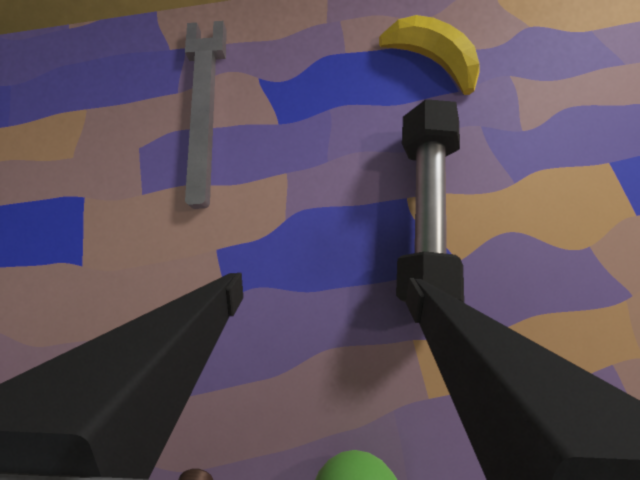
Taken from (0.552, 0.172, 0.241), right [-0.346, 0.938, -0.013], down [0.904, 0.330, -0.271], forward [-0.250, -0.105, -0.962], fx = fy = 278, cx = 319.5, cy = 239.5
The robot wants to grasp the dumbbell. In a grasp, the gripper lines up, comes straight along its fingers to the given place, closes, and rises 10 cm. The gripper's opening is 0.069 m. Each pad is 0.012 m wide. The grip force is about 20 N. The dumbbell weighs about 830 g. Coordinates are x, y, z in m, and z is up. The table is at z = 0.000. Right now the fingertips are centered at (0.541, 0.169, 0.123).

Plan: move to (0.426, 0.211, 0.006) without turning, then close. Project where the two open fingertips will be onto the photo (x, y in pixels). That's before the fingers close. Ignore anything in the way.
(373, 197) and (449, 199)

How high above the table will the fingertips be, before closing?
0.006 m

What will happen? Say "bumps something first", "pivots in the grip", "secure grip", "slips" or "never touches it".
secure grip

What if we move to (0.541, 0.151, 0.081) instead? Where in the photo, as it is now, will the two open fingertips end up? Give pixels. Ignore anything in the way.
(235, 283) and (356, 287)

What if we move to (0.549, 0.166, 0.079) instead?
(254, 305) and (376, 310)
